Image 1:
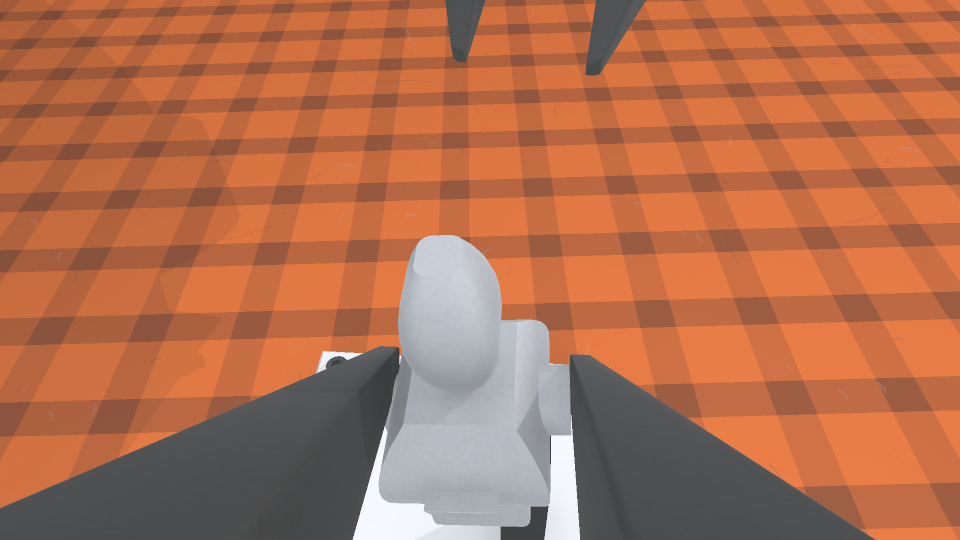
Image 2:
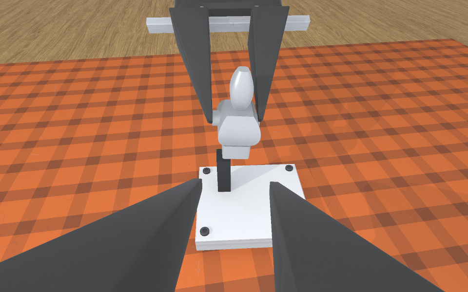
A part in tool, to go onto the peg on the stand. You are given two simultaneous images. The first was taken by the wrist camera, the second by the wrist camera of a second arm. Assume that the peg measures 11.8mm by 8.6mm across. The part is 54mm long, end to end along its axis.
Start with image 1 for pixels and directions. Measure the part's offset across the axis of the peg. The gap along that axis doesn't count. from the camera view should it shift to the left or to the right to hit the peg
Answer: to the right
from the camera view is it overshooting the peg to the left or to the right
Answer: to the left
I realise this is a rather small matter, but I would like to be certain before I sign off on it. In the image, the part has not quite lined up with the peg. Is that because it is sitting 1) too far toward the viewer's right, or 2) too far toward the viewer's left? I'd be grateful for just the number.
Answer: 2
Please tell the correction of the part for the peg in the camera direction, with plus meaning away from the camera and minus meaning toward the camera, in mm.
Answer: +4 mm
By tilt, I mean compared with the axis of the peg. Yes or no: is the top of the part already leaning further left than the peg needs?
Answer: yes
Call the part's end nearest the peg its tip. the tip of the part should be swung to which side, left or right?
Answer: left
